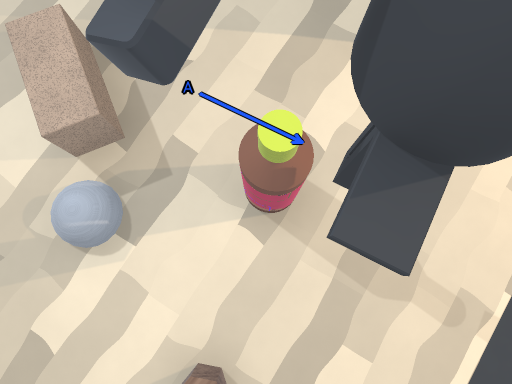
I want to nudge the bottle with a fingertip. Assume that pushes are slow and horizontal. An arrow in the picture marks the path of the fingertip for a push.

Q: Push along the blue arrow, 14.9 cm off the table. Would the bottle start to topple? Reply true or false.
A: true
